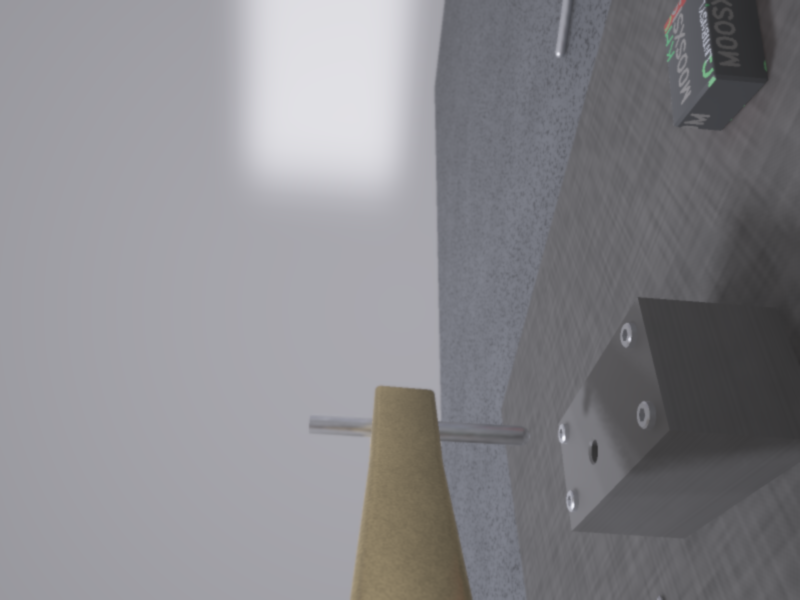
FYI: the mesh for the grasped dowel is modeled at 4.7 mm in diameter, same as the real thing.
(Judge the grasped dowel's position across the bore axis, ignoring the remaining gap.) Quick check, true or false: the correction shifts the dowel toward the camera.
True

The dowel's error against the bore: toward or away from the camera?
Away

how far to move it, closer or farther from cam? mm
closer, 8.1 mm

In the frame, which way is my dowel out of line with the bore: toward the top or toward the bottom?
top

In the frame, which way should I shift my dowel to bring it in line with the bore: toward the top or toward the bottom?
bottom
